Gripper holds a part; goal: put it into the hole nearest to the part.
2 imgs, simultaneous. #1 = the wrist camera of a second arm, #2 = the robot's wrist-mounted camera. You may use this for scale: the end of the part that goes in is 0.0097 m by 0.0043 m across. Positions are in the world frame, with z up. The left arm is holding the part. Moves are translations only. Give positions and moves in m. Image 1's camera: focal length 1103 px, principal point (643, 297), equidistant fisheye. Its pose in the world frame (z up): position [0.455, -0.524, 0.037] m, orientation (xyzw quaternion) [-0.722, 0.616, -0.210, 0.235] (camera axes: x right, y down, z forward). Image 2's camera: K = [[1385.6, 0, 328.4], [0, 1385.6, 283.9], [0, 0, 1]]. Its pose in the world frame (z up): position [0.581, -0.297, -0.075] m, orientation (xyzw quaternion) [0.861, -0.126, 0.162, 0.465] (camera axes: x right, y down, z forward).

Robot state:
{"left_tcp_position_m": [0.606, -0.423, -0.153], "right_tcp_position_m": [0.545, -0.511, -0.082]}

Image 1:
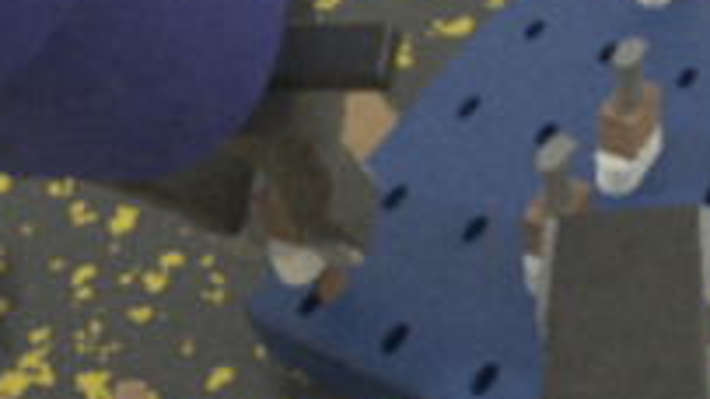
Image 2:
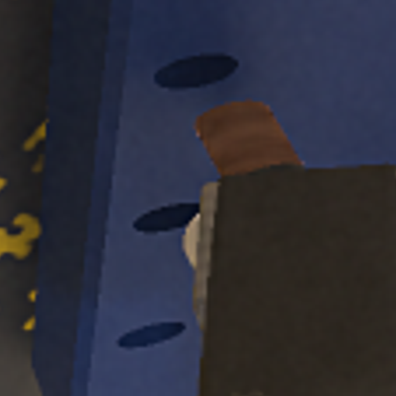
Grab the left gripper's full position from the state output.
[0.606, -0.423, -0.153]

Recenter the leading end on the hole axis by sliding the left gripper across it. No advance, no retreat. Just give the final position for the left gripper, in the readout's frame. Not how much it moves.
[0.604, -0.417, -0.153]

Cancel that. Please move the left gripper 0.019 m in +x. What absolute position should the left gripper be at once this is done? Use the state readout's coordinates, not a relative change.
[0.625, -0.423, -0.153]
